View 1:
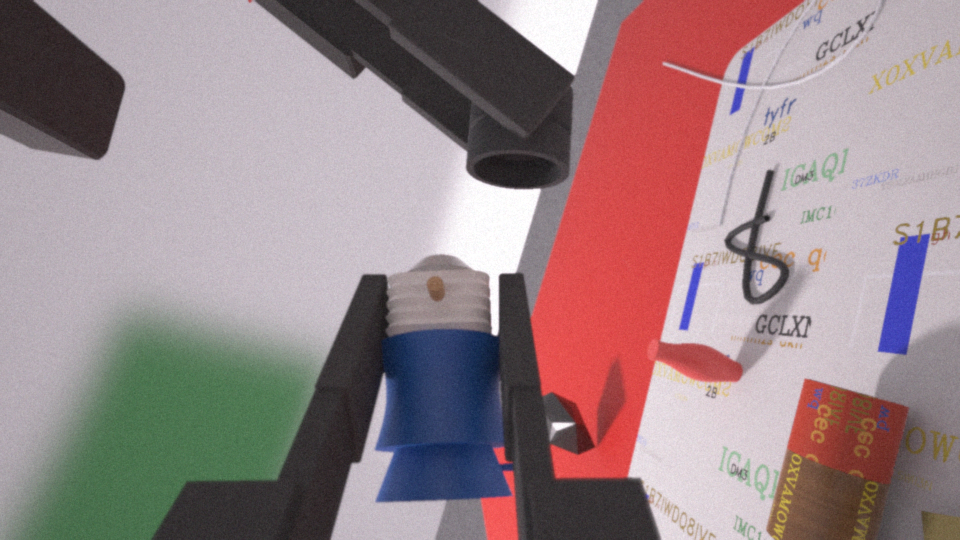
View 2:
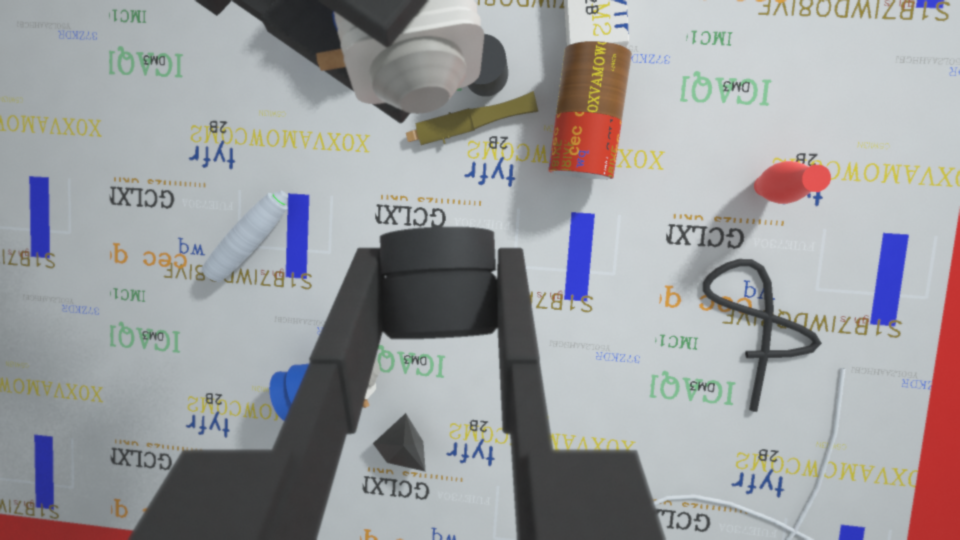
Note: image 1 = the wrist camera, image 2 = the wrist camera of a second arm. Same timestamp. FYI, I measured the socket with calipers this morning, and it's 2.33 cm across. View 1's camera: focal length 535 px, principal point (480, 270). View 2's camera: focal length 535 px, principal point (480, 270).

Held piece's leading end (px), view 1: (441, 262)
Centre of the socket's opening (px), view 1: (517, 171)
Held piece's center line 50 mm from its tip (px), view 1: (444, 473)
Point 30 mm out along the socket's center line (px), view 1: (509, 283)
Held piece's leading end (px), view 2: (425, 100)
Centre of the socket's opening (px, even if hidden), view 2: (437, 235)
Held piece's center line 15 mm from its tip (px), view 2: (409, 38)
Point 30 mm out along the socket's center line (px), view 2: (432, 114)
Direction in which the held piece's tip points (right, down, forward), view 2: [0.24, 0.95, -0.18]
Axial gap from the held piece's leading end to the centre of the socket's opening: 26 mm
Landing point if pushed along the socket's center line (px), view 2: (430, 223)
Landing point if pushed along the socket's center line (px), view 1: (450, 165)

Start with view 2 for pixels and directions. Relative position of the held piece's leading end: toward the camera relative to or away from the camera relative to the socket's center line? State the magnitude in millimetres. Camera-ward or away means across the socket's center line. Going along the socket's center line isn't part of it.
Toward, 18 mm

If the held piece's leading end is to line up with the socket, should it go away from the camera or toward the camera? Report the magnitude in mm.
Away, 18 mm

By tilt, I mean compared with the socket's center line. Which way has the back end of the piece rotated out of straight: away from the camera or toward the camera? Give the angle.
Away from the camera, 7°

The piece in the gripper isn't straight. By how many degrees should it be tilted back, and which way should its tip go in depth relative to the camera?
7°, tip away from the camera

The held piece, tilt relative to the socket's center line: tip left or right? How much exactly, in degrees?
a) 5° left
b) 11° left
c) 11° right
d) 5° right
c

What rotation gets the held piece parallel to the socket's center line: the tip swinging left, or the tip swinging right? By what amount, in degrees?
Left, 11°

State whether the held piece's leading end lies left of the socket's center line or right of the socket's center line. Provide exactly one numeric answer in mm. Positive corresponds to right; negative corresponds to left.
-1

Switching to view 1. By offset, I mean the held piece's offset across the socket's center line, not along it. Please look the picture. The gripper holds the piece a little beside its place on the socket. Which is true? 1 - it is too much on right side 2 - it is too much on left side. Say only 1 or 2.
2

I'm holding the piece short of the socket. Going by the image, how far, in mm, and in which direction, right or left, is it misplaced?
18 mm, left
